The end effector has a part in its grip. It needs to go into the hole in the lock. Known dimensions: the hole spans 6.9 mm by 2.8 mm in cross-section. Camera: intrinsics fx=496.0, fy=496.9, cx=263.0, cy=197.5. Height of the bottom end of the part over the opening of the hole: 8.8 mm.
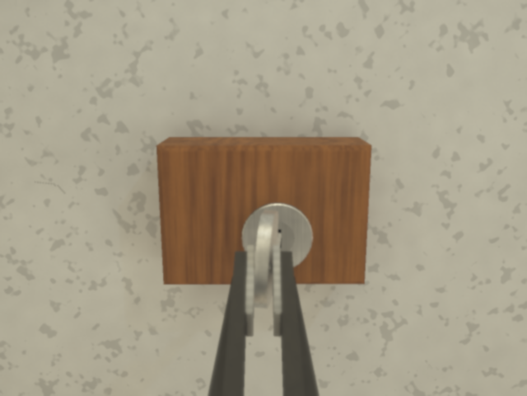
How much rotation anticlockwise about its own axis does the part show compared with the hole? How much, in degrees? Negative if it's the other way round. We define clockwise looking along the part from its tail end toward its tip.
-3
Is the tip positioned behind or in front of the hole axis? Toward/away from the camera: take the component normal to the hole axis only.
In front
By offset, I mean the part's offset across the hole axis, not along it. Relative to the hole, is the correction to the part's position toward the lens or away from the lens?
Away from the lens
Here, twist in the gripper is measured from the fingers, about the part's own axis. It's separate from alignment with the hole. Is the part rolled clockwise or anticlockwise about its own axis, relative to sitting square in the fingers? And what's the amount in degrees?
4 deg clockwise
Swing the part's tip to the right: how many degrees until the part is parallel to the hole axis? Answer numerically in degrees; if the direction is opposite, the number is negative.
-6
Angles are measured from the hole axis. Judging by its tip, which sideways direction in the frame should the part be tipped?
Left
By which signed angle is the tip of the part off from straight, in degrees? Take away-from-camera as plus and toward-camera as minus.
+10°
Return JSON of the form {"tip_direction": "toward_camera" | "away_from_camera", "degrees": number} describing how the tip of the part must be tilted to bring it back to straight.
{"tip_direction": "toward_camera", "degrees": 10}
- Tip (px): [277, 235]
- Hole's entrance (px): [277, 238]
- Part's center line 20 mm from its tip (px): [272, 246]
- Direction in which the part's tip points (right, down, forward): [0.11, -0.08, 0.99]
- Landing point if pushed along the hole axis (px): [276, 228]
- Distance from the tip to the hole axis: 4 mm
